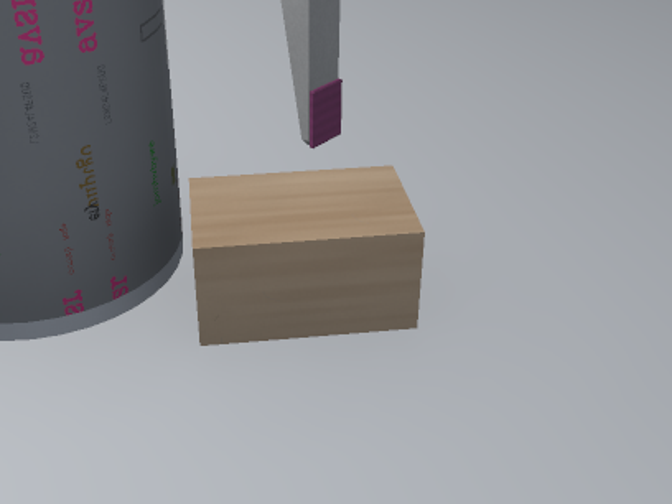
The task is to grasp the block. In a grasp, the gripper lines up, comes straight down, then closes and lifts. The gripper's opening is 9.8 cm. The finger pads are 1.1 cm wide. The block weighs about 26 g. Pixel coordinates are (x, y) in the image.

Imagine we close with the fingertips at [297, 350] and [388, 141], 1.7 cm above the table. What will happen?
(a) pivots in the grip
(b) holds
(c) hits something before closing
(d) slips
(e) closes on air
b
